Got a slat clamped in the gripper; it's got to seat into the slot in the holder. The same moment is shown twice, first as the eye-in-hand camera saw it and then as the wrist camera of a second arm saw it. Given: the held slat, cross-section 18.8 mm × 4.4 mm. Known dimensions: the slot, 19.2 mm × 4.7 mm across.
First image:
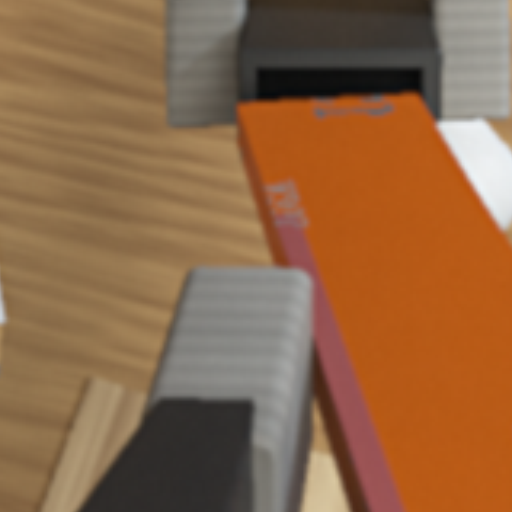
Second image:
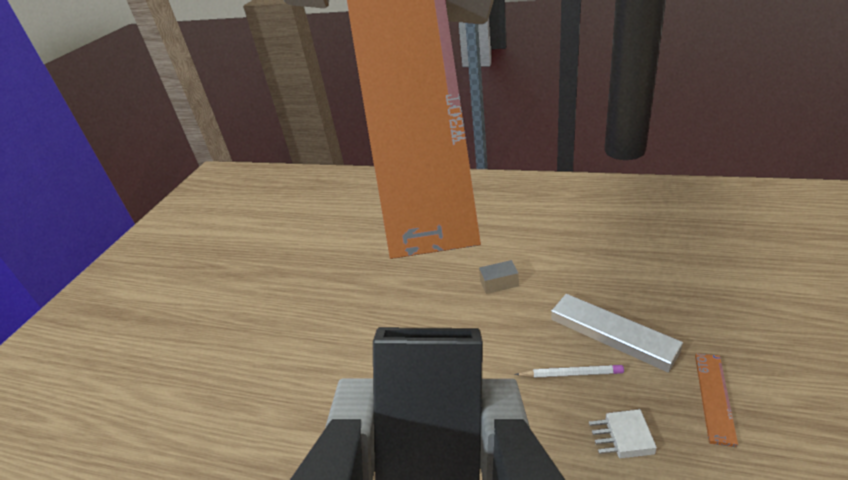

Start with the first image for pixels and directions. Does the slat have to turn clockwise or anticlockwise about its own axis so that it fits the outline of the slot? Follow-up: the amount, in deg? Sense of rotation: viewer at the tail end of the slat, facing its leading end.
0 degrees

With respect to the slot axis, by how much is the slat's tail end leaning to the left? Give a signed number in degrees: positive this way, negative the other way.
-9

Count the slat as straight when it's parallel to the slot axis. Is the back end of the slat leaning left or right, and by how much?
Right, 9°

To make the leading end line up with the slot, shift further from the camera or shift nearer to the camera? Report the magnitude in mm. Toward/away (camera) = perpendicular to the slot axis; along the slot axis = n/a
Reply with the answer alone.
Further, 2.0 mm

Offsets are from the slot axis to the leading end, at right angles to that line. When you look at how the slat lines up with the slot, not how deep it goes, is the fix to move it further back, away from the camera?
Yes

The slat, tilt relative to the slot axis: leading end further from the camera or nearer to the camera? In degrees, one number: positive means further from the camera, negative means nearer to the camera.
-4

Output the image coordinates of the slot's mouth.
[340, 87]

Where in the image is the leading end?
[328, 118]

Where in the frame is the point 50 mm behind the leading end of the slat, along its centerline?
[435, 351]

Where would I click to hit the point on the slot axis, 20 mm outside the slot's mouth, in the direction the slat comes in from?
[342, 140]

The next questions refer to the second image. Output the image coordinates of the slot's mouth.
[428, 334]

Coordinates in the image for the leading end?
[435, 250]

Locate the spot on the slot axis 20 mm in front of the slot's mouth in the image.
[428, 243]

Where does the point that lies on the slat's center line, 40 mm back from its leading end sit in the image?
[404, 54]

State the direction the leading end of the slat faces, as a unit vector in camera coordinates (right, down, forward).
[0.16, 0.98, 0.11]

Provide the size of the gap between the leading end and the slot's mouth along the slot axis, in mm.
18.9 mm

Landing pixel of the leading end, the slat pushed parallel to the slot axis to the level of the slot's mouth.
[435, 337]

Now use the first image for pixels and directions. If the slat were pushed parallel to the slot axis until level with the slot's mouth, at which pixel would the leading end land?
[327, 70]

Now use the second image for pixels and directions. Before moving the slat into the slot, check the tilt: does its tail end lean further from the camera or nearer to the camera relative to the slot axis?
Further
